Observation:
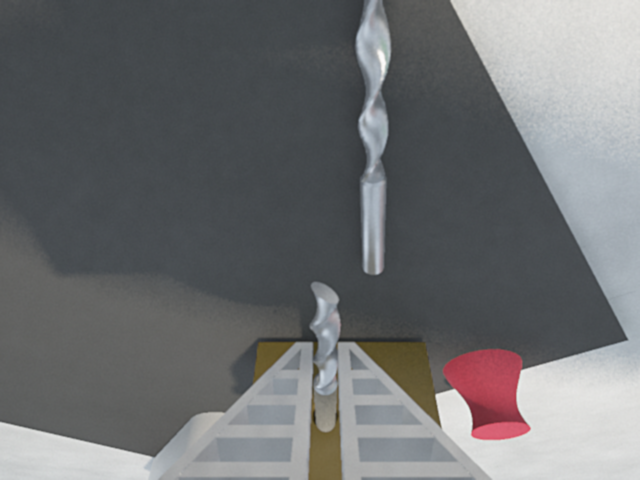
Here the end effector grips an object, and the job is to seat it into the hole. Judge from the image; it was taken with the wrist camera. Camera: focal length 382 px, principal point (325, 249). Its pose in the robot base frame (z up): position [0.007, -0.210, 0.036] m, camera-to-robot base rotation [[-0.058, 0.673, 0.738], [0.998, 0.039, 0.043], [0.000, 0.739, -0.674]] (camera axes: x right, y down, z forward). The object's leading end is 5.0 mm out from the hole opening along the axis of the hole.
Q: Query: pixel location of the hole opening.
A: (324, 413)
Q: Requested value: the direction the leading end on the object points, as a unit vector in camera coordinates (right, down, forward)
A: [0.00, 0.65, 0.76]
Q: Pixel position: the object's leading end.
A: (325, 422)
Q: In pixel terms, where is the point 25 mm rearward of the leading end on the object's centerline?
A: (325, 397)
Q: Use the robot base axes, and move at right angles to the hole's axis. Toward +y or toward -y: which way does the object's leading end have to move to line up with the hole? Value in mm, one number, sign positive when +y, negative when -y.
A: -0.3
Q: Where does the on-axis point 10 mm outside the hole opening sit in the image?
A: (324, 403)
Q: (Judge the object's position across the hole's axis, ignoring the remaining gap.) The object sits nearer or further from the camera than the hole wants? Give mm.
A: Nearer, 4.9 mm.
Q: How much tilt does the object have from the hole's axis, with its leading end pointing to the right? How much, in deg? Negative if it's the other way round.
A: 0
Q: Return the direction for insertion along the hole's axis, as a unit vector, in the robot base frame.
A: [1.00, 0.06, 0.00]
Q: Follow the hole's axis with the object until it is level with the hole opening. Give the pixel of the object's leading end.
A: (325, 426)
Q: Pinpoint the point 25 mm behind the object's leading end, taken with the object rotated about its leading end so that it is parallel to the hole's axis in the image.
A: (325, 395)
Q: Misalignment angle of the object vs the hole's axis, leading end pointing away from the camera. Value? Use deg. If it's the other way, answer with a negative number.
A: 2
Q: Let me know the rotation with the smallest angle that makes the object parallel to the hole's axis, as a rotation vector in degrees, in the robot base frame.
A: [0, -2, 0]
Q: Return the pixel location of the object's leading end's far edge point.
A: (325, 414)
